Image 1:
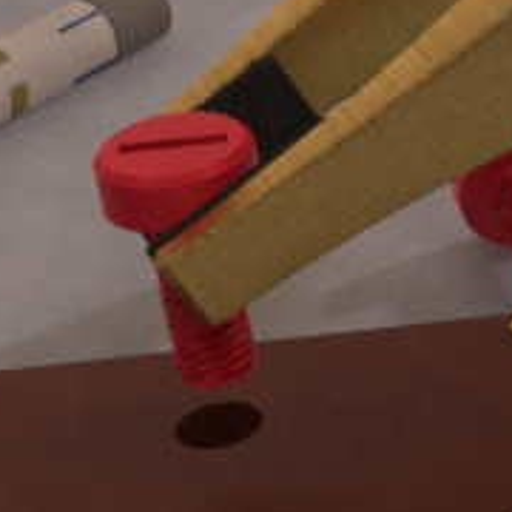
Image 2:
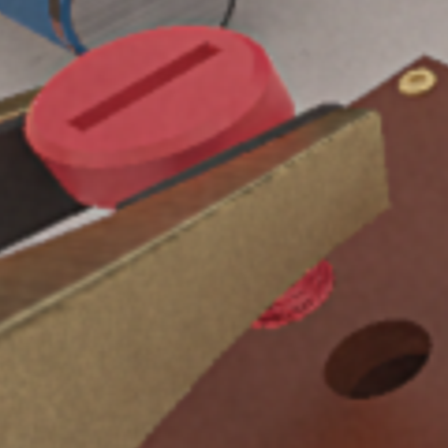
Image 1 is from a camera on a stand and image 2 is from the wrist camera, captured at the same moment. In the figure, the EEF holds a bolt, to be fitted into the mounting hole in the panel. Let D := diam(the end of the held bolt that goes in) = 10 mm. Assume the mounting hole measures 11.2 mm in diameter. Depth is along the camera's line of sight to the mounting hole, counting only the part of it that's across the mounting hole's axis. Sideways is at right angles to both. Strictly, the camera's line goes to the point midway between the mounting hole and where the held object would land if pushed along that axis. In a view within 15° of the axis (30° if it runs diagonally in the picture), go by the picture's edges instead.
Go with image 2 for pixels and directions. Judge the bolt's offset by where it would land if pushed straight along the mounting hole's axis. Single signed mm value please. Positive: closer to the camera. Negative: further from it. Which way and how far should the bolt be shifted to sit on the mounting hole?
4.5
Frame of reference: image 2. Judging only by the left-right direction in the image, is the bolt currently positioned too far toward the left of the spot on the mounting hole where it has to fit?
Yes
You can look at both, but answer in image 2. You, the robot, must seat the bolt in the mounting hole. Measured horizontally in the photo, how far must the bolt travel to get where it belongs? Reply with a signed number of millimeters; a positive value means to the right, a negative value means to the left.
+4.1 mm
